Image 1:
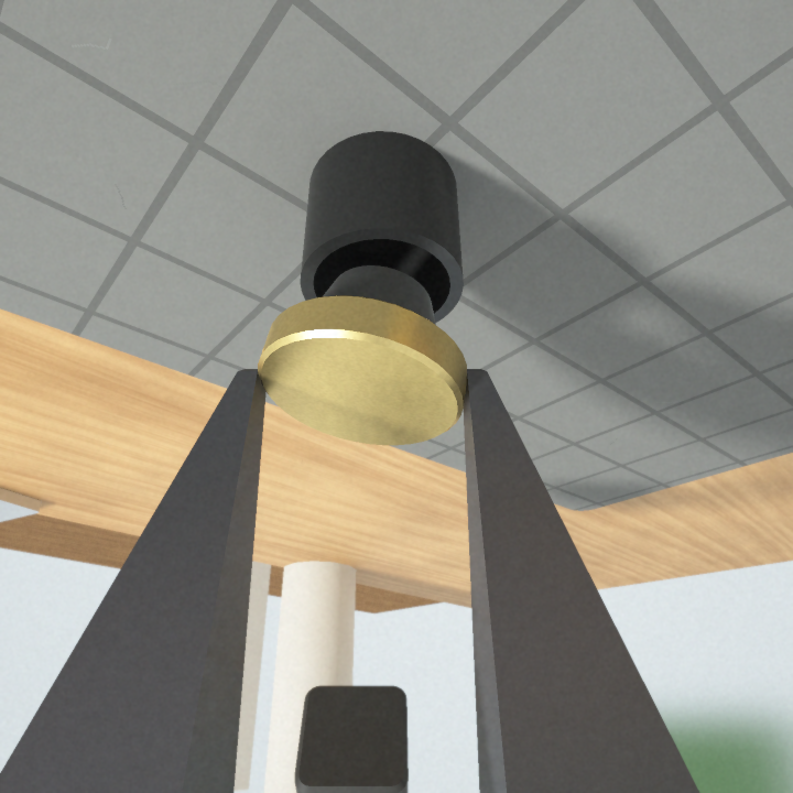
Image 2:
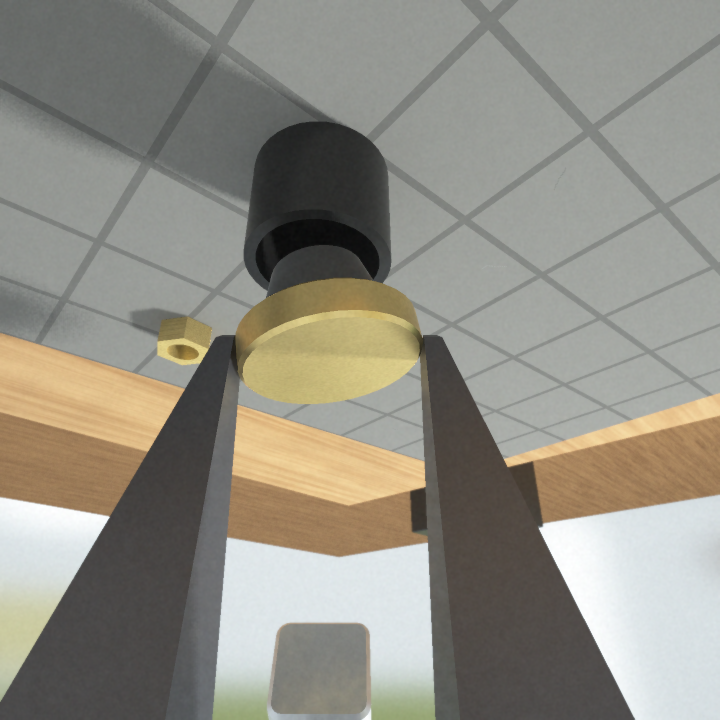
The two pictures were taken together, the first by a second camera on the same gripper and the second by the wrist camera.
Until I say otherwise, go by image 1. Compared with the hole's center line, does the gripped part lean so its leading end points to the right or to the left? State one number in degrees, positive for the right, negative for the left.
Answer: 10

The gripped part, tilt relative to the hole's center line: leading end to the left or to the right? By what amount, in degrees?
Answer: Right, 10°
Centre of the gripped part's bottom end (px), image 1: (381, 302)
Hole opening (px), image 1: (382, 288)
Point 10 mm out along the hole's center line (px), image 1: (381, 324)
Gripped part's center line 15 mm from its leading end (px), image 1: (368, 355)
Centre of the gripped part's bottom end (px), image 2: (317, 275)
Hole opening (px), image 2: (317, 263)
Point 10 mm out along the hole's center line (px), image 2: (316, 295)
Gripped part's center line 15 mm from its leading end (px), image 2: (326, 326)
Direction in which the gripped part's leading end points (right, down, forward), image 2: [-0.17, -0.88, 0.44]
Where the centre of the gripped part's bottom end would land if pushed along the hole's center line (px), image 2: (318, 263)
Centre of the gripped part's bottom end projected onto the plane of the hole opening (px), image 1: (381, 288)
